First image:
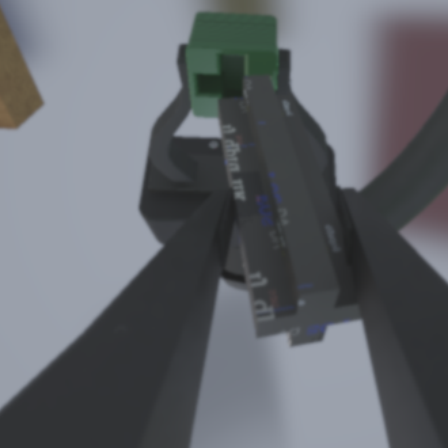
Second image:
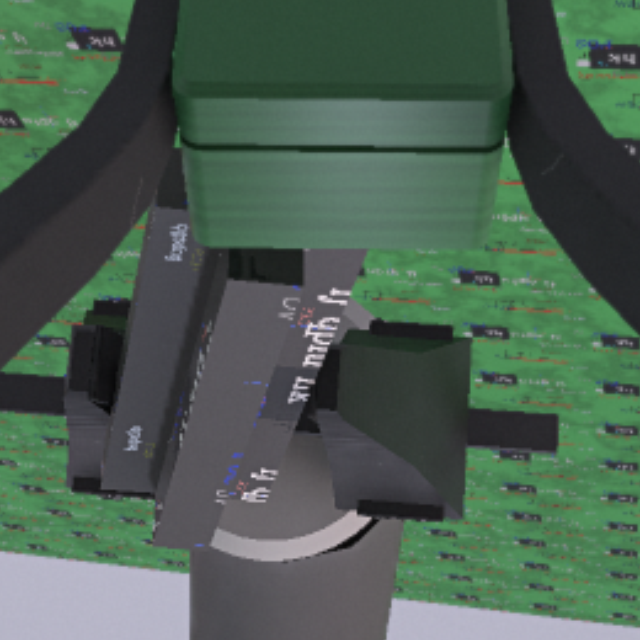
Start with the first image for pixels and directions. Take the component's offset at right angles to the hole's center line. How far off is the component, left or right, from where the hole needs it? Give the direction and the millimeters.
8 mm right
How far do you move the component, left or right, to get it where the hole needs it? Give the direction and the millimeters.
8 mm left
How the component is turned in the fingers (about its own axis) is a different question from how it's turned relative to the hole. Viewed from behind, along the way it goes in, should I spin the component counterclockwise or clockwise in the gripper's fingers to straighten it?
counterclockwise
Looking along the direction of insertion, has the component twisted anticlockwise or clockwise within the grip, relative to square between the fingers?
clockwise
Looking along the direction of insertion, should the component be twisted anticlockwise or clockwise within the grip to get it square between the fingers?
anticlockwise
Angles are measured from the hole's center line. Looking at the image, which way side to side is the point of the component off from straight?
Left
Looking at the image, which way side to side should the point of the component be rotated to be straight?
Right
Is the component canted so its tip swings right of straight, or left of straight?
Left
